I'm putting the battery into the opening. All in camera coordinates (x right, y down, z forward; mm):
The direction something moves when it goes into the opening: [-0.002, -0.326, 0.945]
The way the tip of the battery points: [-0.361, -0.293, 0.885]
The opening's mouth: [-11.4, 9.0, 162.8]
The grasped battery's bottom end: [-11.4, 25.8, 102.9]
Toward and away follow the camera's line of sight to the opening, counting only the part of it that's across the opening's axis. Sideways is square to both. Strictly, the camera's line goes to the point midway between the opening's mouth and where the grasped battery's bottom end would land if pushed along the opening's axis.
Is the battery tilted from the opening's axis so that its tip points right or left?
left
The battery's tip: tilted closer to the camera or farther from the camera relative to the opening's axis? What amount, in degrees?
4.7° farther
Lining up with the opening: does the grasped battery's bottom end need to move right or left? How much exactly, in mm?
0.8 mm right
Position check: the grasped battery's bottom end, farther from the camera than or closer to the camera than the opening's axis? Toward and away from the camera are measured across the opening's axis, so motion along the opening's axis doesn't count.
closer
